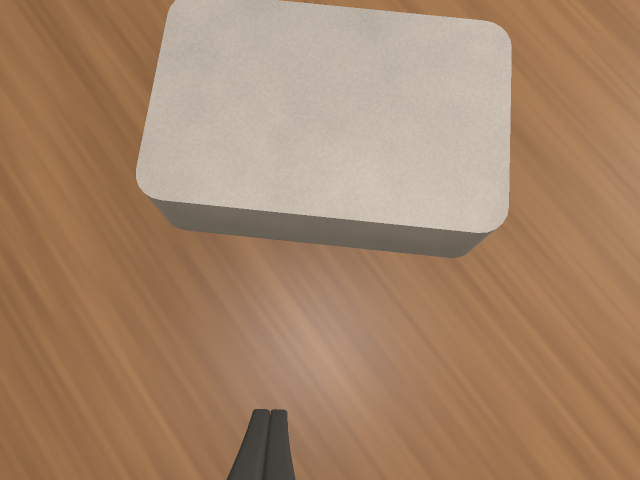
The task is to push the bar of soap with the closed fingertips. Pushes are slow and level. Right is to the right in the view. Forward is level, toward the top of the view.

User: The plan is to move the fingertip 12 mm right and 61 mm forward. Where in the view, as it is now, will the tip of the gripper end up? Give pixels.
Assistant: (319, 178)

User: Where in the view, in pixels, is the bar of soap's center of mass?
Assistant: (329, 129)

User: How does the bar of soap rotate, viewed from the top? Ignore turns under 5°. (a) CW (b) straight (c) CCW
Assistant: b

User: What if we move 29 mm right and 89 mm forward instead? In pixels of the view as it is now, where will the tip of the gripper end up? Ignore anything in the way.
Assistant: (379, 87)

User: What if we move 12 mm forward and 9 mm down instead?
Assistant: (274, 366)
